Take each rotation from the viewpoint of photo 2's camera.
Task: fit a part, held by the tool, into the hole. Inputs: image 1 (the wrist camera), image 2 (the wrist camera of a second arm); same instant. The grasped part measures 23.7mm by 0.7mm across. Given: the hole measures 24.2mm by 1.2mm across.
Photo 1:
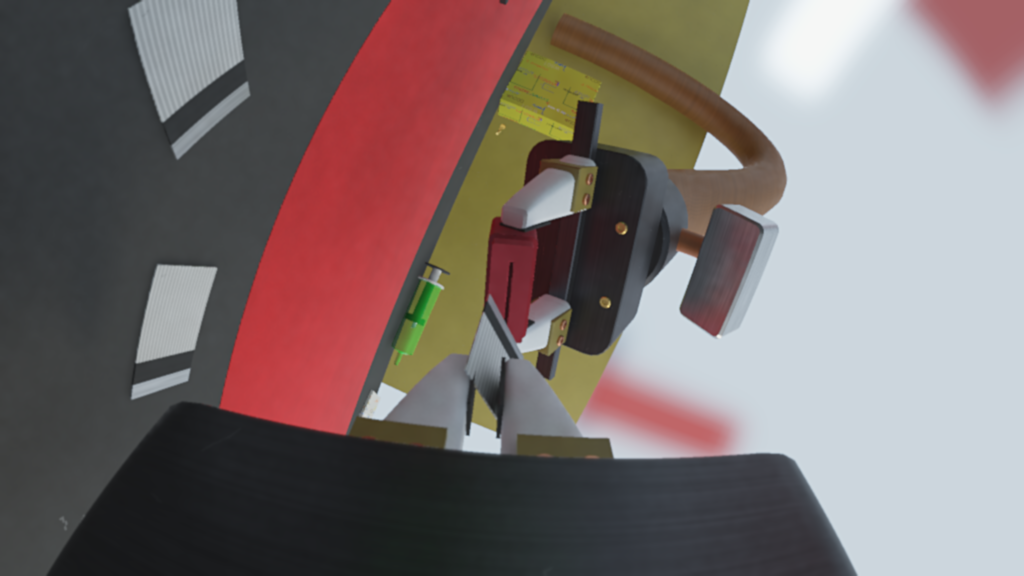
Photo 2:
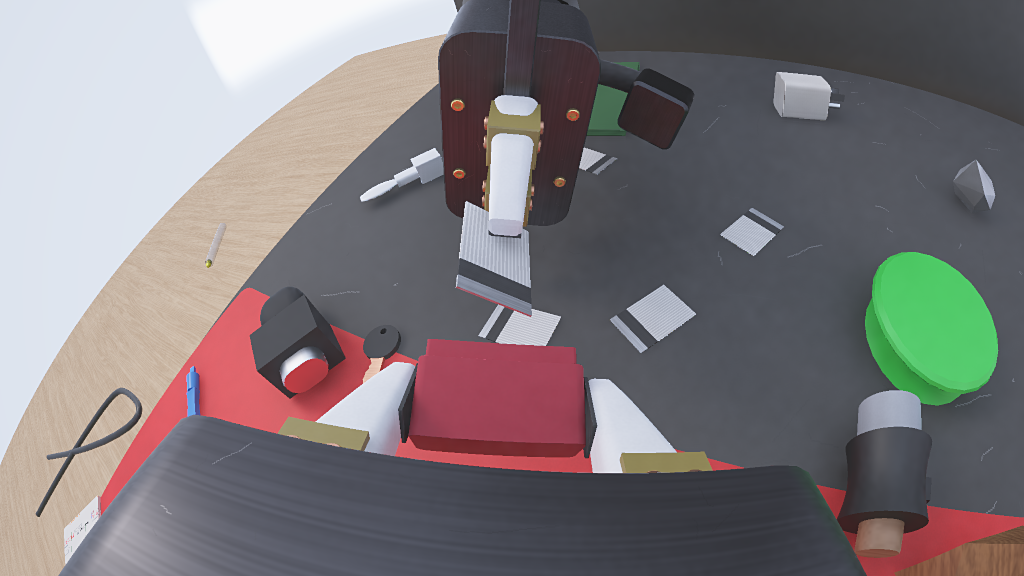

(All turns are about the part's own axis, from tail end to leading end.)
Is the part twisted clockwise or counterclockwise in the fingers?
Clockwise
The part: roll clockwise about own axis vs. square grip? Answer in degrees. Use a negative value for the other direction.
30
